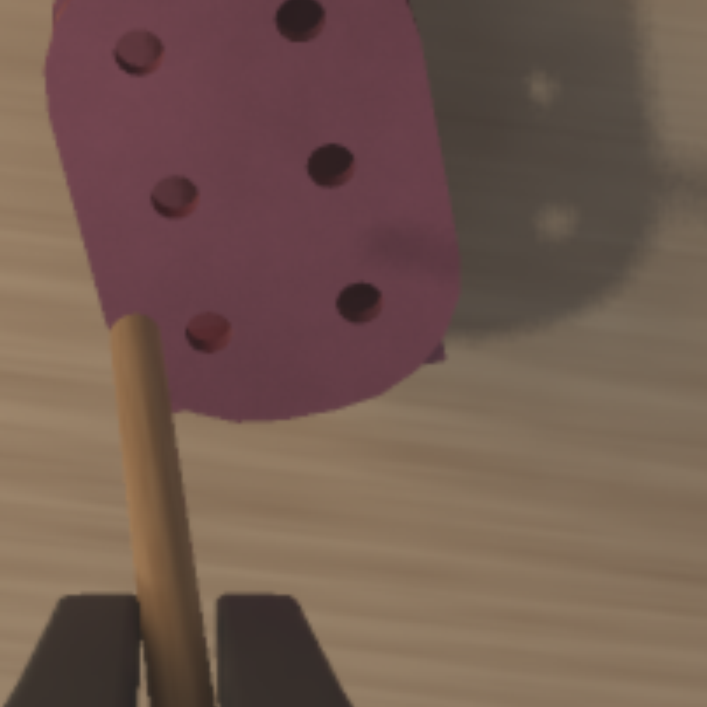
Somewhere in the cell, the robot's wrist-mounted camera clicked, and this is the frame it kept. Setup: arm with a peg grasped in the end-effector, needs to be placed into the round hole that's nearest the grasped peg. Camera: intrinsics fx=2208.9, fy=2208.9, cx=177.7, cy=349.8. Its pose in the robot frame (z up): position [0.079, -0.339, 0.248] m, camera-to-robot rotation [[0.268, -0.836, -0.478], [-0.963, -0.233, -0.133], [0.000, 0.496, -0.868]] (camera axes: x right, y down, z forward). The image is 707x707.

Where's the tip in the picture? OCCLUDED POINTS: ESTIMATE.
(135, 336)

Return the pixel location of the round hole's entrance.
(175, 197)

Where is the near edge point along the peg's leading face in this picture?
(135, 313)

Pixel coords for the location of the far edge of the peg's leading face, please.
(134, 358)

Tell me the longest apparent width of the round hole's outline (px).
48 px

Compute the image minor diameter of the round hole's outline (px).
43 px

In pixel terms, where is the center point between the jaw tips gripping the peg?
(178, 618)

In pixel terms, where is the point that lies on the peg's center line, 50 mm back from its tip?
(176, 656)

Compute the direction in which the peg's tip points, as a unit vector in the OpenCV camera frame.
[-0.08, -0.50, 0.87]

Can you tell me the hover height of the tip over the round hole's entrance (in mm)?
30.4 mm

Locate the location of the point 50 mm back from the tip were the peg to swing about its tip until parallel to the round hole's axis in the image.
(124, 657)

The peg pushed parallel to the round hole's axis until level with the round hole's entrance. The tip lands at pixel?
(140, 198)

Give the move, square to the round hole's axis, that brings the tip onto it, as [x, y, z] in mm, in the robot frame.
[1.1, -3.6, 0.0]

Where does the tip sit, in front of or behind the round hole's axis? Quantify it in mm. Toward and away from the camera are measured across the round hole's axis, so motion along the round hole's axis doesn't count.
behind, 0.1 mm

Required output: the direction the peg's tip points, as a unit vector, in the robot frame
[-0.02, 0.08, -1.00]

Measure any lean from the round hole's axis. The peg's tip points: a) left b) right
a

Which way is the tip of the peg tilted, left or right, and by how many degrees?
Left, 5 degrees
